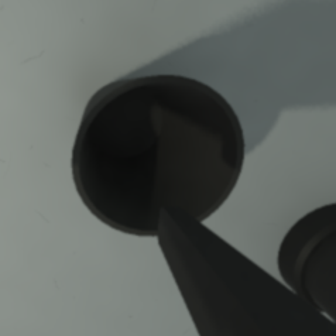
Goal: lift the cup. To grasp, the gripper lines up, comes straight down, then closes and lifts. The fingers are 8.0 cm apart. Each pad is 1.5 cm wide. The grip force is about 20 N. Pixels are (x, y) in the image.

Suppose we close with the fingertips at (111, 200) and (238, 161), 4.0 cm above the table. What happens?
A finger hits the cup on the way in.
